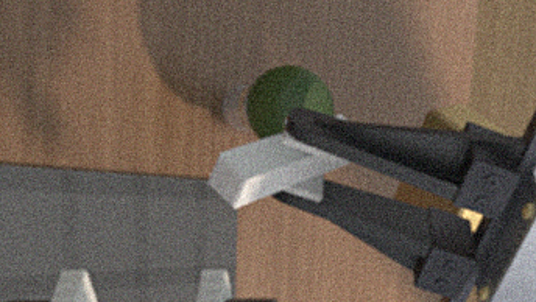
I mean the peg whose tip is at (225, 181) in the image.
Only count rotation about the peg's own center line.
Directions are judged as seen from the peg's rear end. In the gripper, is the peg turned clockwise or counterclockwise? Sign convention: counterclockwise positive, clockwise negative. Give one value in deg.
9
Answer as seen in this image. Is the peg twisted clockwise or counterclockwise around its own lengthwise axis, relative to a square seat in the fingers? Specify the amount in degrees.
Clockwise, 9°
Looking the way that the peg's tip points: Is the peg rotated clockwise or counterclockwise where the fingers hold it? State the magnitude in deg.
Counterclockwise, 9°
